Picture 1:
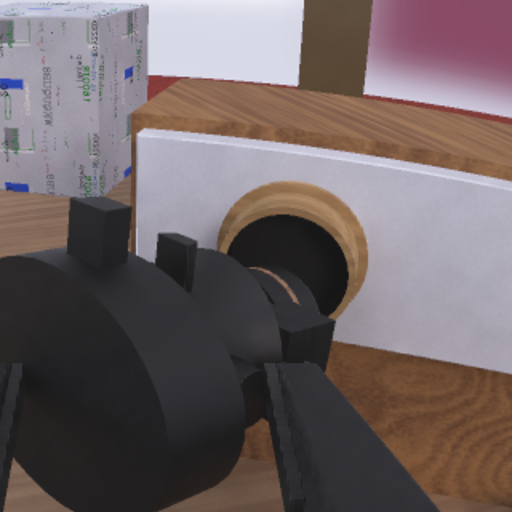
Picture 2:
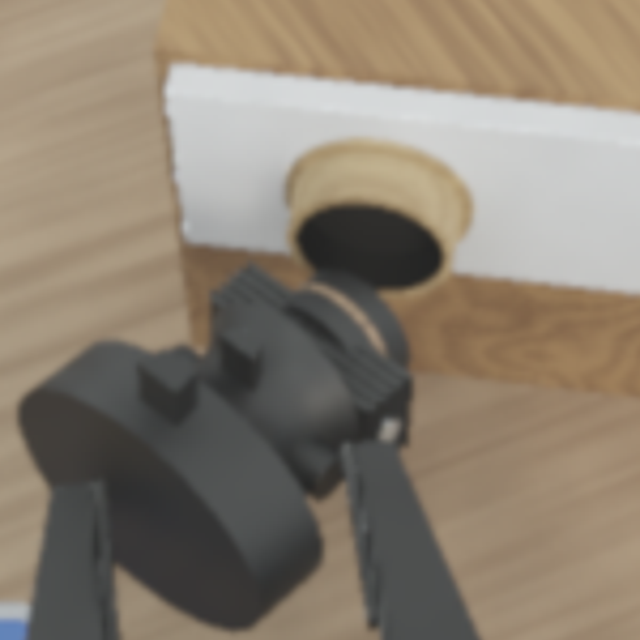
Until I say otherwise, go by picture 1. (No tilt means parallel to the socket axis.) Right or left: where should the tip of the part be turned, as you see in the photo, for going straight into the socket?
left

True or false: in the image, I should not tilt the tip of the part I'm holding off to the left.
False

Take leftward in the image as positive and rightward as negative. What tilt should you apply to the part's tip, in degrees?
34°

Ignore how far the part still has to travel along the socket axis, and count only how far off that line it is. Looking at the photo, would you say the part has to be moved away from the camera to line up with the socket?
No

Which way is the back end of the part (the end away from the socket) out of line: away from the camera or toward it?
Toward it
